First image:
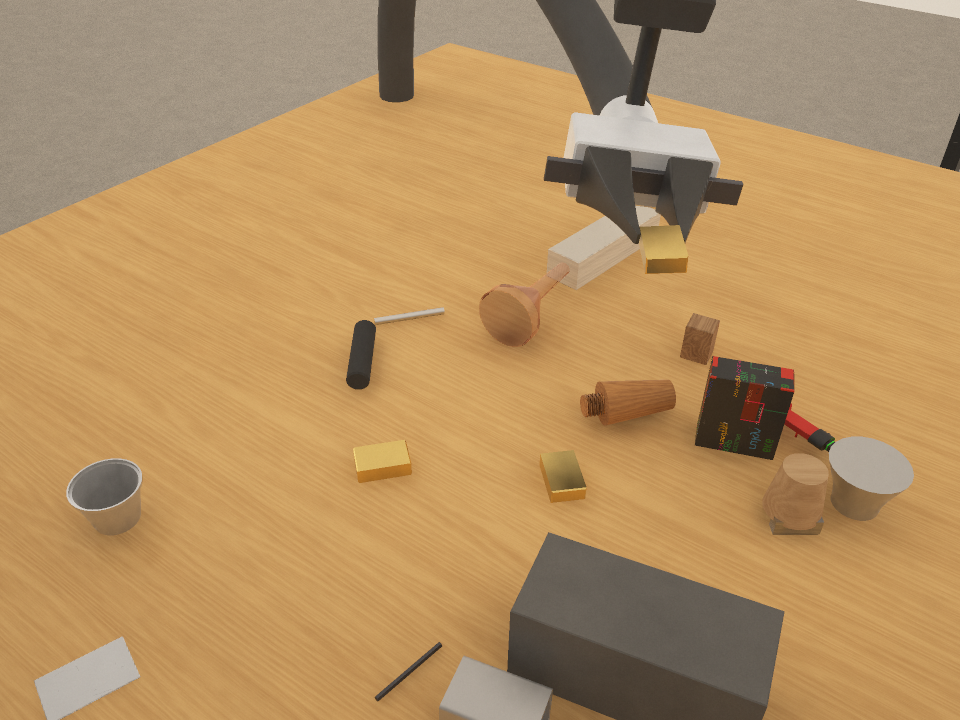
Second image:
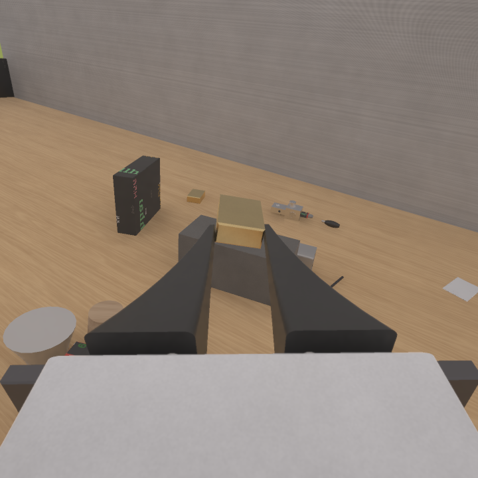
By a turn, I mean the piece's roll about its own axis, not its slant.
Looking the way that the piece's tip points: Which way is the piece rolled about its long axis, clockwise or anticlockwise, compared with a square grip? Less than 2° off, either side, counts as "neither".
Clockwise
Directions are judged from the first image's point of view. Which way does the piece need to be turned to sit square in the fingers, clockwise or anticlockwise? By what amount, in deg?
Clockwise, 11°
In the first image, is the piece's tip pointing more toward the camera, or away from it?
Toward
